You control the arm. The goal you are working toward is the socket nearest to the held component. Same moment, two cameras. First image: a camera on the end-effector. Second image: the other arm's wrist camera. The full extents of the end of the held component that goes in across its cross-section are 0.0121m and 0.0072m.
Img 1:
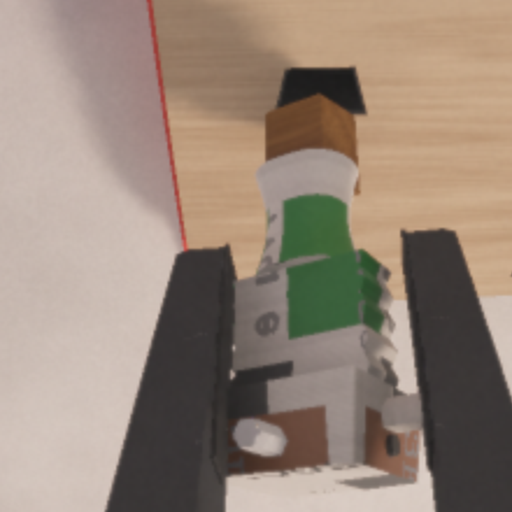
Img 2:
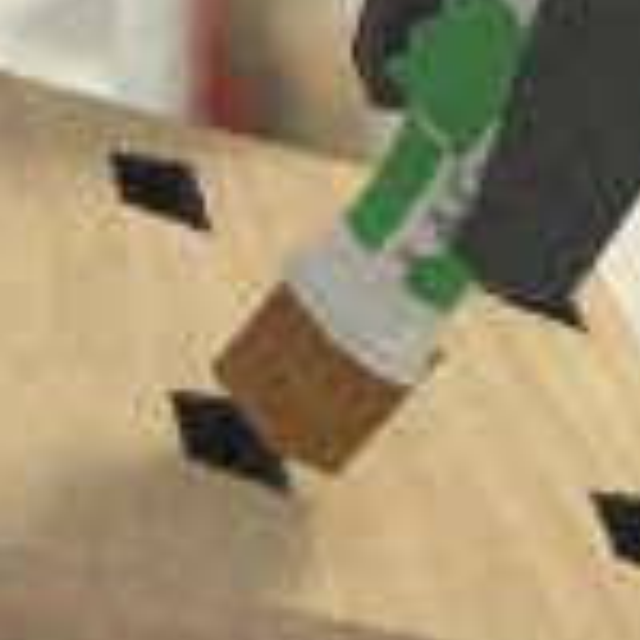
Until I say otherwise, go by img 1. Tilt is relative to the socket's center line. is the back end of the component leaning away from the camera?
yes
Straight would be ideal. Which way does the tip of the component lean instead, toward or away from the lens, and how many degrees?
Toward the lens, 19°
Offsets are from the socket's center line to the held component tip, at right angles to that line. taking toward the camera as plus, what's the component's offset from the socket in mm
-1.3 mm
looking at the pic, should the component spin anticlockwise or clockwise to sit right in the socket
clockwise
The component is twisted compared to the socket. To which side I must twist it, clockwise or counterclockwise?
Clockwise
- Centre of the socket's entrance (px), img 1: [320, 92]
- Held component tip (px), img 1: [305, 115]
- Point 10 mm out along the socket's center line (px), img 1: [322, 135]
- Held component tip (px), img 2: [265, 416]
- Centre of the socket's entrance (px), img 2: [228, 435]
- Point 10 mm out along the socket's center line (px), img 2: [274, 323]
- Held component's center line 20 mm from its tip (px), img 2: [440, 216]
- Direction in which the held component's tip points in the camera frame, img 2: [-0.61, 0.65, 0.46]
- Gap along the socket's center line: 3.5 mm
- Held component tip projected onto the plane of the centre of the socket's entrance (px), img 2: [249, 454]
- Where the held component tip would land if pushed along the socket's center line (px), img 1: [304, 100]
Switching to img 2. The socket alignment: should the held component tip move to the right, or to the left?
Left
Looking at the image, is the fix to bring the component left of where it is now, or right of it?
The fix is to bring it left.
